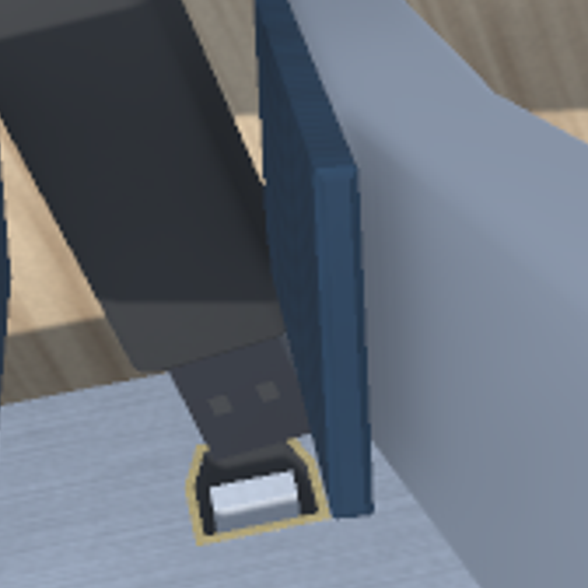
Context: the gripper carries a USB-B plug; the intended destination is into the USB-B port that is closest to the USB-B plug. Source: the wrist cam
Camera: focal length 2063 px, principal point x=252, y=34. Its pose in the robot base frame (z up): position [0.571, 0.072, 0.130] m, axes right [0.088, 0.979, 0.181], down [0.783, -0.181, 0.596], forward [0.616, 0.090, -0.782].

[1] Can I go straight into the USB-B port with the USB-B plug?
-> Not yet. Swing the USB-B plug's back end 13° right, pivoting on its tip. Turn it 5° counterclockwise, as seen from its back end. Move the USB-B plug 1.5 mm left. Then push it straight in.
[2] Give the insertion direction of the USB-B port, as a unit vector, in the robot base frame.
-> [1.00, 0.00, 0.00]
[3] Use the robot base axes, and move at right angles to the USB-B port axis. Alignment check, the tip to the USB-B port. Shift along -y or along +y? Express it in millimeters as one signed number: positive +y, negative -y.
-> -1.5
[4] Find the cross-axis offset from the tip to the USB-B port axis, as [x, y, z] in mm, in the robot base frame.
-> [0.0, -1.5, -0.4]
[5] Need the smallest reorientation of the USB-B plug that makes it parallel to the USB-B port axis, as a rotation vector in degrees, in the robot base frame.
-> [0, 1, -13]
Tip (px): x=263, y=410
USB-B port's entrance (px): x=252, y=483
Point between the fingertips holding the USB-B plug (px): x=130, y=138
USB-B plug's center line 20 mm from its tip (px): x=173, y=223
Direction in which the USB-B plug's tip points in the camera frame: [0.31, 0.74, 0.60]
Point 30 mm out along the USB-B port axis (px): x=212, y=191
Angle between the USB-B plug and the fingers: 68°
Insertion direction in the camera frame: [0.09, 0.78, 0.62]
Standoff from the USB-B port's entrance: 8.3 mm
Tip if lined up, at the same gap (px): x=242, y=410
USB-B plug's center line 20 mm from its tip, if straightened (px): x=238, y=210
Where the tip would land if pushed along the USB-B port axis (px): x=272, y=483
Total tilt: 13°
